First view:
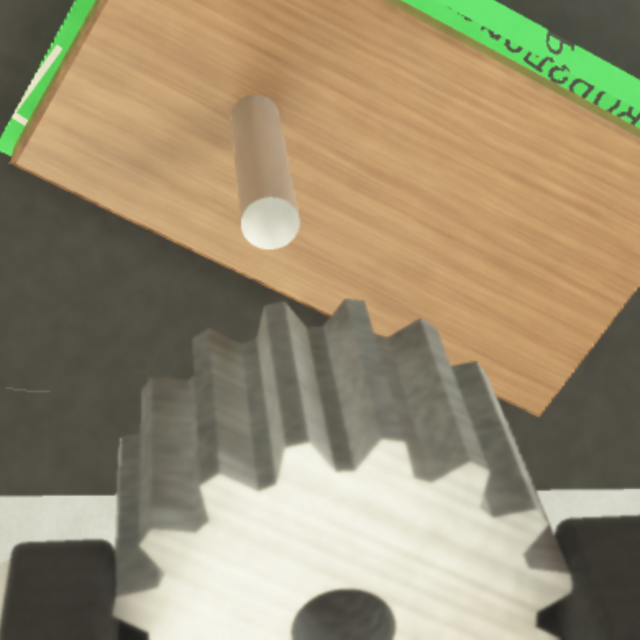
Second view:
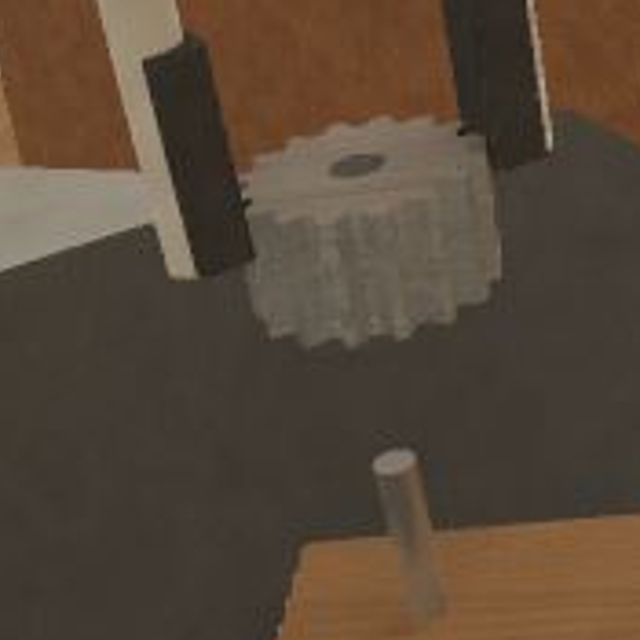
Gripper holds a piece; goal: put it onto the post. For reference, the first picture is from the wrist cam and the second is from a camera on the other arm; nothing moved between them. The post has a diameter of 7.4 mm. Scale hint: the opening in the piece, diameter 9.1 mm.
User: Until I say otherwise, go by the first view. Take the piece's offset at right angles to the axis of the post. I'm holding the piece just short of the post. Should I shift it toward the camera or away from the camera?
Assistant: I should shift it toward the camera.
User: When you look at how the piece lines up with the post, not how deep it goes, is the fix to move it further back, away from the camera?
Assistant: No
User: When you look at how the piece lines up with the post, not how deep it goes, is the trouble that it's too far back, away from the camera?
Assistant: Yes
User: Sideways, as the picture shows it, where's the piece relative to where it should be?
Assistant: Too far right
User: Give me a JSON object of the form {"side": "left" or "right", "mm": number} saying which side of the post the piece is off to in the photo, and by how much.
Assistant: {"side": "right", "mm": 0.7}
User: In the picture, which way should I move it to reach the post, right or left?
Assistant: left
